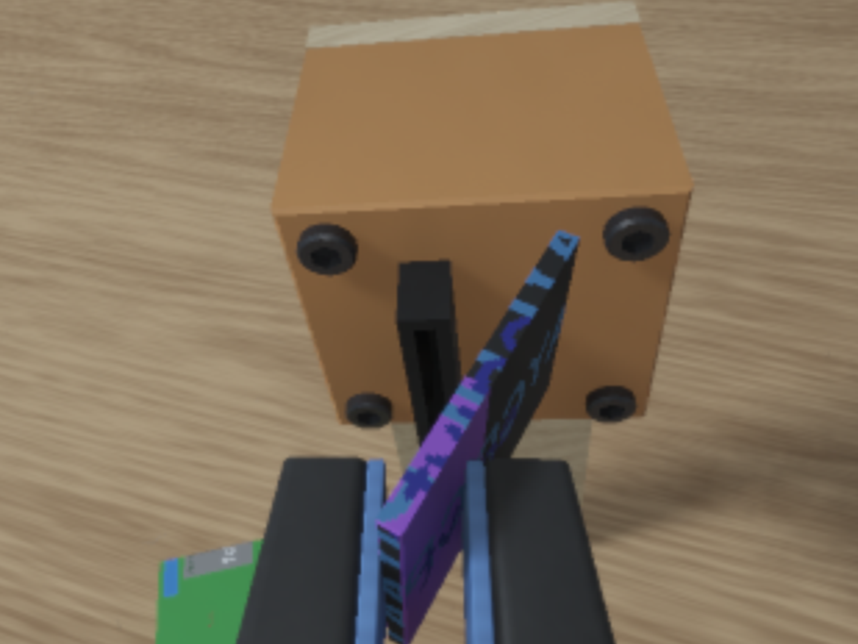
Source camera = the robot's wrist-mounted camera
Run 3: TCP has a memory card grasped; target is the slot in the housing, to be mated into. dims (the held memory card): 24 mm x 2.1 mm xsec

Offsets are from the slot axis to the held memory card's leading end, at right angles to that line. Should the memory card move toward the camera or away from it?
away
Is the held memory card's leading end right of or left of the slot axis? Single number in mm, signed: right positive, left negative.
13.6
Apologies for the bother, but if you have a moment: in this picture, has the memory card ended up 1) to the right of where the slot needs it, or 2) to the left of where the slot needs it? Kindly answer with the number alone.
1
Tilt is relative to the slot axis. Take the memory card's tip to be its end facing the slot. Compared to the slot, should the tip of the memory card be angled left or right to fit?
Left.
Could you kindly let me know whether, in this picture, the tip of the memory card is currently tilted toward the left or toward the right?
The tip is tilted toward the right.
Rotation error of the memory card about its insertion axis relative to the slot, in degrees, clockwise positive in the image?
+5
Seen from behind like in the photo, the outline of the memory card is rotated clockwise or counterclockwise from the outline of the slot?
clockwise
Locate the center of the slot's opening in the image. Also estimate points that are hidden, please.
[433, 392]
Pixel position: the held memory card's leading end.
[553, 315]
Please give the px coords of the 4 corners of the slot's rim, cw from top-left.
[413, 330], [435, 329], [450, 444], [431, 444]
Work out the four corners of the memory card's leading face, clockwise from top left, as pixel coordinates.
[559, 228], [580, 236], [549, 385], [532, 377]
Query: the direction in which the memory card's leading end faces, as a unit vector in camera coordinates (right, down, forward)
[0.51, -0.63, 0.59]
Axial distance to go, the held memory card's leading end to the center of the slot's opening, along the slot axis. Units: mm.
1.4 mm
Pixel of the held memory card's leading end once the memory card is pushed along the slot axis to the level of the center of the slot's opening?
[552, 304]
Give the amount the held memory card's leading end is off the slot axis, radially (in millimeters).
20.7 mm
